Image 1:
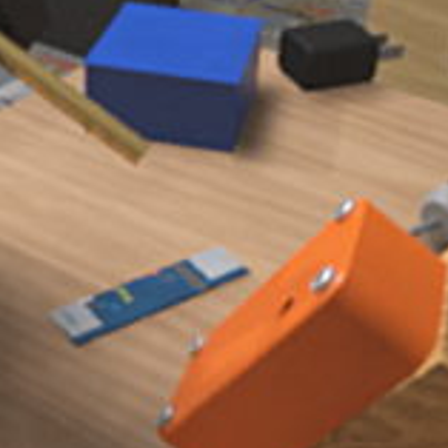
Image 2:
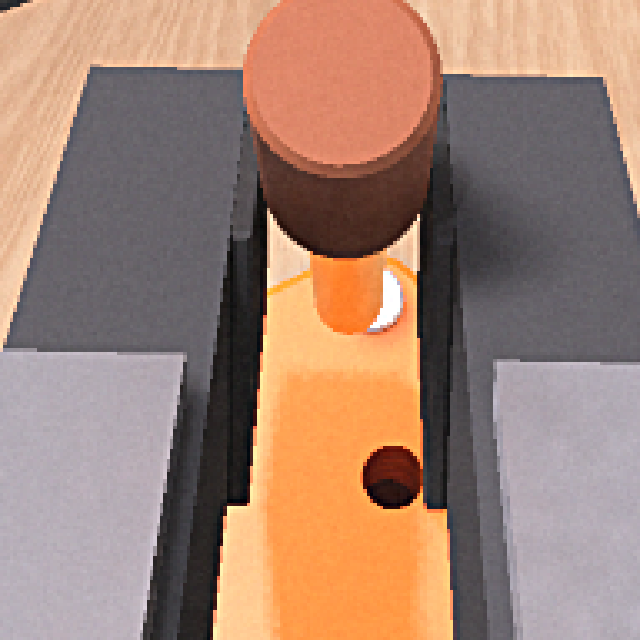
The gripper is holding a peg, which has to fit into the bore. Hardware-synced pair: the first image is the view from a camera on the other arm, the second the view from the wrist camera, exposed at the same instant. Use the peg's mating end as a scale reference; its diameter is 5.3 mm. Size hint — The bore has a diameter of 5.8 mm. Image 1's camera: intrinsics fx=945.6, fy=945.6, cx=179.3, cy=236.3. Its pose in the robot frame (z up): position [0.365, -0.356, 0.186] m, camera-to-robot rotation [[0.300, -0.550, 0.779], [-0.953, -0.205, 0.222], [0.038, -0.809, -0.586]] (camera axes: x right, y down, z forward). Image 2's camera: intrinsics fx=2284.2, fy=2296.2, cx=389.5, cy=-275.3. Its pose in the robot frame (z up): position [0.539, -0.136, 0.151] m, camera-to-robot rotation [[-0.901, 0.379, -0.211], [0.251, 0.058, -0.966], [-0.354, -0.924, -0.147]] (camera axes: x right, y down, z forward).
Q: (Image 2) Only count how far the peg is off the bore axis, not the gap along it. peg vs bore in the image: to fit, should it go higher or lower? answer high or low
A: low

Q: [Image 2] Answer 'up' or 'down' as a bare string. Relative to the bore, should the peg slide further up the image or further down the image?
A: down

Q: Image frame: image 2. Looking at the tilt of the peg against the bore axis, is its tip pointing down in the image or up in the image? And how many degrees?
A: up, 4 deg

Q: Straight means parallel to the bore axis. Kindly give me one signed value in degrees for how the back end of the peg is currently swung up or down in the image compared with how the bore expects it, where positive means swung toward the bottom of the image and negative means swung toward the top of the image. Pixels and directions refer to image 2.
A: +4°

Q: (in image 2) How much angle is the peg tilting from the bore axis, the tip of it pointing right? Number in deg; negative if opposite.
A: +1

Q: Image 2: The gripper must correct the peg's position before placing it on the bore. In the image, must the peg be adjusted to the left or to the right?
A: To the right
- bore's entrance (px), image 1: [285, 308]
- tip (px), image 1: [143, 155]
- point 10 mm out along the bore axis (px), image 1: [248, 280]
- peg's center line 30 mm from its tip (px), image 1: [23, 66]
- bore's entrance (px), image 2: [392, 477]
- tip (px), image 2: [349, 298]
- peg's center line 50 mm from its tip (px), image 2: [345, 167]
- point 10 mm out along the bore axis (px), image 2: [395, 460]
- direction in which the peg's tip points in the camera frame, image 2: [-0.01, 0.38, 0.93]
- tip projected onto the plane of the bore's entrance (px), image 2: [345, 400]
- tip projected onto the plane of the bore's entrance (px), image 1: [309, 284]
